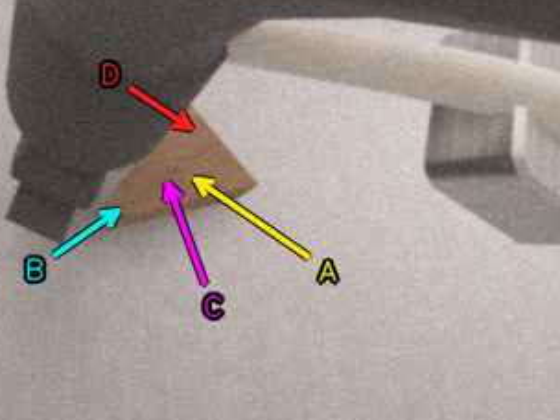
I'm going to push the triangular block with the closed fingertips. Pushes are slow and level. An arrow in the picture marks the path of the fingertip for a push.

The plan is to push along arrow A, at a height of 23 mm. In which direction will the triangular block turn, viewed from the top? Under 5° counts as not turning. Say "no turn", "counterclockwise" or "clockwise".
counterclockwise
